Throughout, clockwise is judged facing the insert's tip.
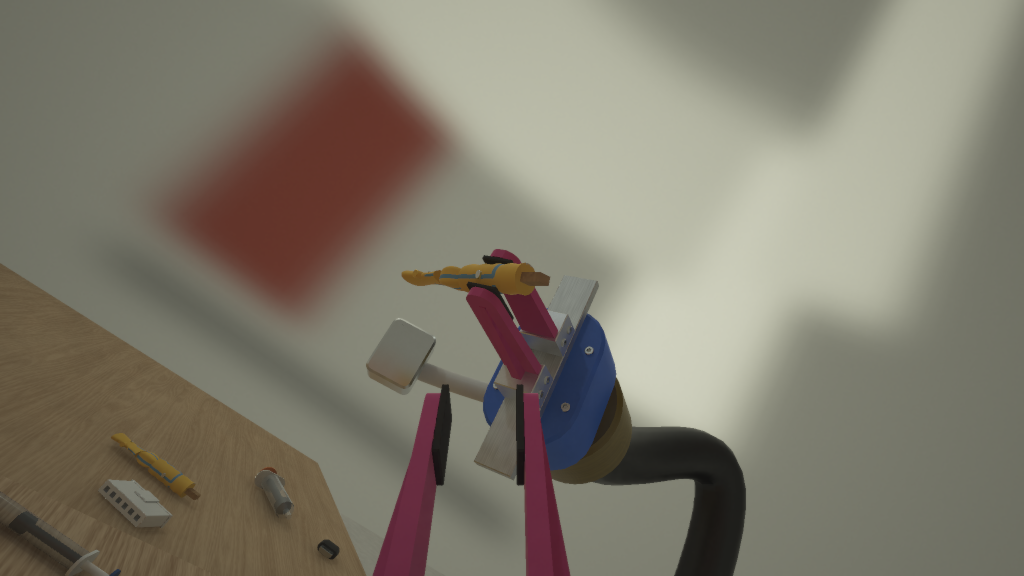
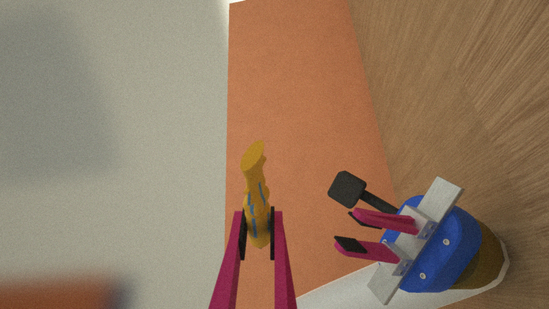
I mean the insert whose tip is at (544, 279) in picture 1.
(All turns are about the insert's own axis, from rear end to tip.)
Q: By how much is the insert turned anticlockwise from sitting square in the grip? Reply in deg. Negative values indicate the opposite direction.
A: 22.3
